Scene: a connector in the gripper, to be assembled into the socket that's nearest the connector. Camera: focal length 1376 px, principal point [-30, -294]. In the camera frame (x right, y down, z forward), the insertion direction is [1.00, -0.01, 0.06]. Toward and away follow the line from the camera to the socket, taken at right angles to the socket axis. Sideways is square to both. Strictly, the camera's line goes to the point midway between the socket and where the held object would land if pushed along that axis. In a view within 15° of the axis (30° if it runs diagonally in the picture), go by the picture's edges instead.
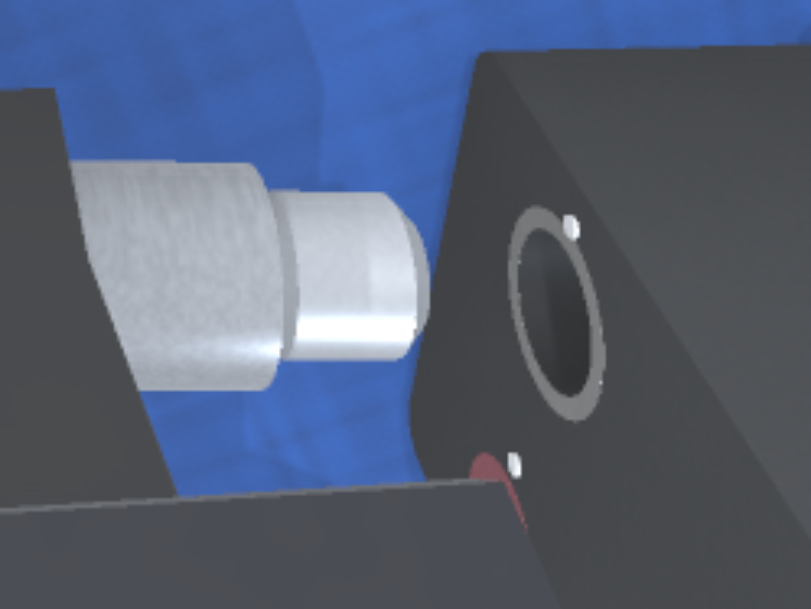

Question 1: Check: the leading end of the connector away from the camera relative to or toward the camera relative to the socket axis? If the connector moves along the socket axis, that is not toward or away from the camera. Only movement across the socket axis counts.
toward
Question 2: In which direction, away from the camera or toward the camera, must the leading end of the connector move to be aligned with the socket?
away
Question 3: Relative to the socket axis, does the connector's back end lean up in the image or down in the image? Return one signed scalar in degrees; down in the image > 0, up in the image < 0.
-2
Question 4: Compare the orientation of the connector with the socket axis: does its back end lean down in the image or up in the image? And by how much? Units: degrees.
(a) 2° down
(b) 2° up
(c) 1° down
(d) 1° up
b
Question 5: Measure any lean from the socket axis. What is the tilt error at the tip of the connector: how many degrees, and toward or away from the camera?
2° away from the camera
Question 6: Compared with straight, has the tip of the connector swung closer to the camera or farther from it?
farther
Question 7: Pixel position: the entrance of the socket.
[553, 310]
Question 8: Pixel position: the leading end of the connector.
[408, 274]
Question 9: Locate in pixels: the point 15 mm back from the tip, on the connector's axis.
[240, 273]
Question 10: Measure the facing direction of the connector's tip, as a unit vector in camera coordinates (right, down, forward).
[1.00, 0.04, 0.08]
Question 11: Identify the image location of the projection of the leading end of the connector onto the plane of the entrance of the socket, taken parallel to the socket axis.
[562, 269]
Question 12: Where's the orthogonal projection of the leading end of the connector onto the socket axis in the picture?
[401, 315]
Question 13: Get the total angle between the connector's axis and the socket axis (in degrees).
3
